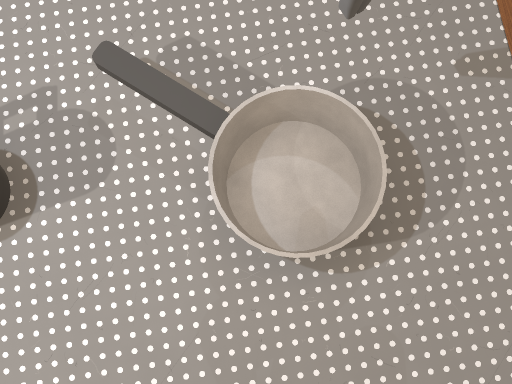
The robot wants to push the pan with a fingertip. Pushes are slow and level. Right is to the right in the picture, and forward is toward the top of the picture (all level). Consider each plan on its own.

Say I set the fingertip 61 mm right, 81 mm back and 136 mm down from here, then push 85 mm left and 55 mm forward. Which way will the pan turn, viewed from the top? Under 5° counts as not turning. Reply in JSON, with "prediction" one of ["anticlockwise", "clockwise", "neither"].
{"prediction": "anticlockwise"}

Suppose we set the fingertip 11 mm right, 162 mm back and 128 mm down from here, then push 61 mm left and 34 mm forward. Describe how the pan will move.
It slides, and turns clockwise by about 20° (seen from above).

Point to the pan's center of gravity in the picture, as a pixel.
(286, 174)

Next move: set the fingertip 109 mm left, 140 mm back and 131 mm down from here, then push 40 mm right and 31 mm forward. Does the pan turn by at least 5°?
No.

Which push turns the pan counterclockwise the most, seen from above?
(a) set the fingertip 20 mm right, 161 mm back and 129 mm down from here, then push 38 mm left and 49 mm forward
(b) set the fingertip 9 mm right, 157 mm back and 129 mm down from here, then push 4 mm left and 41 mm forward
(b)

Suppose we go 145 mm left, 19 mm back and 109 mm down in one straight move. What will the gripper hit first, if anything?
The pan
